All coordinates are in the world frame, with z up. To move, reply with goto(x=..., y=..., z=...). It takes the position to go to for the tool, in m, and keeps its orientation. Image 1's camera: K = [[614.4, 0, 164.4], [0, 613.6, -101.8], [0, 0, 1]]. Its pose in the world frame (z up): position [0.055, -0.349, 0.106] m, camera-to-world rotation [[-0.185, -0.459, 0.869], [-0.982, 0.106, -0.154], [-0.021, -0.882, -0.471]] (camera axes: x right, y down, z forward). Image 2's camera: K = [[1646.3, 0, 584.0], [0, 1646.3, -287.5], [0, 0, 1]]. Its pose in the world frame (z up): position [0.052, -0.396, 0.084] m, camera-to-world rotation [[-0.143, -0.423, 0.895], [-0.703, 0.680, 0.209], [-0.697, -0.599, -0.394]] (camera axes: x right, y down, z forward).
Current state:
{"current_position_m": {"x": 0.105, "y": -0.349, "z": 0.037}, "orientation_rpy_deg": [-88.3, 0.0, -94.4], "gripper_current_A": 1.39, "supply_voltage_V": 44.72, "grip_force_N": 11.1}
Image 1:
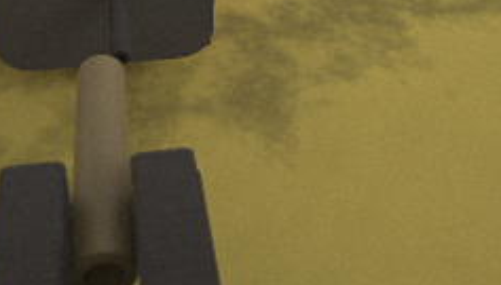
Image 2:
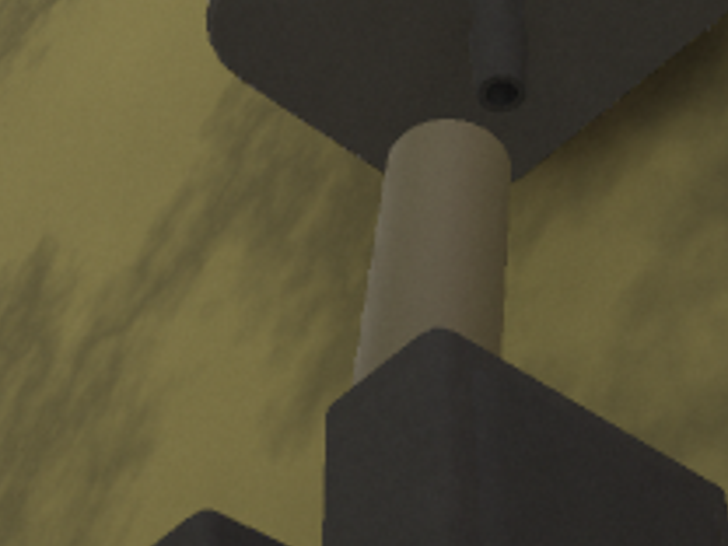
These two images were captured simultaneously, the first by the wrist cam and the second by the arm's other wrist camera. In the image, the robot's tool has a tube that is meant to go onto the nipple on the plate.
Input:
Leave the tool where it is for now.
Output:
goto(x=0.105, y=-0.349, z=0.037)

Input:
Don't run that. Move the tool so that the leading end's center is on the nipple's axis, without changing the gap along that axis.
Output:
goto(x=0.105, y=-0.352, z=0.036)
